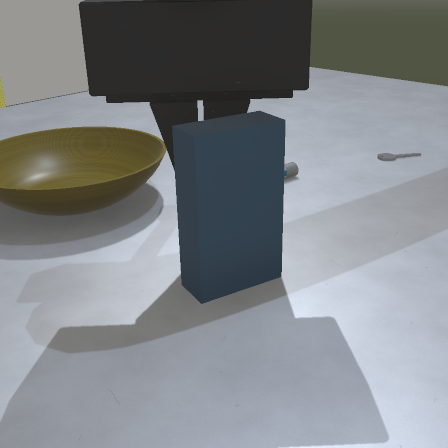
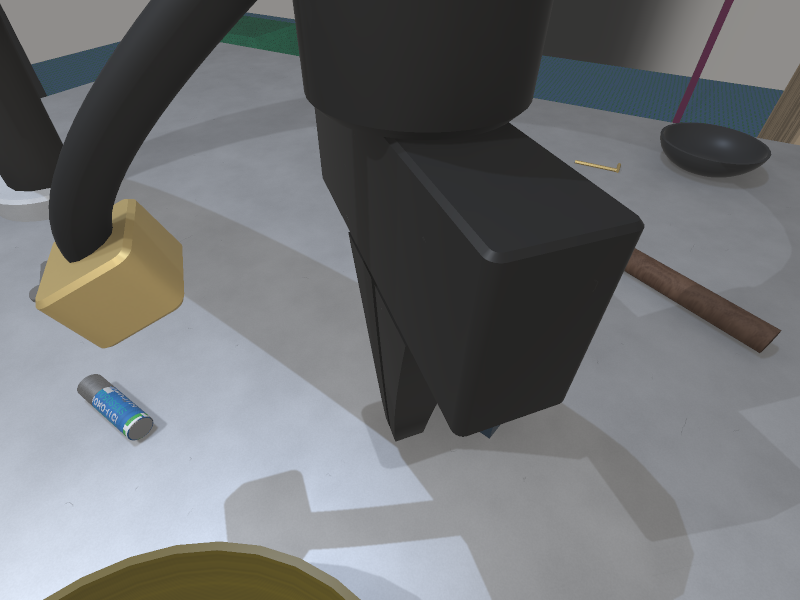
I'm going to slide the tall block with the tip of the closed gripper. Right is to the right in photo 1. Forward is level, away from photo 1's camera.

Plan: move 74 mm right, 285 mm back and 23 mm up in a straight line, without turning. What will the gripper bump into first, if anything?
The tall block
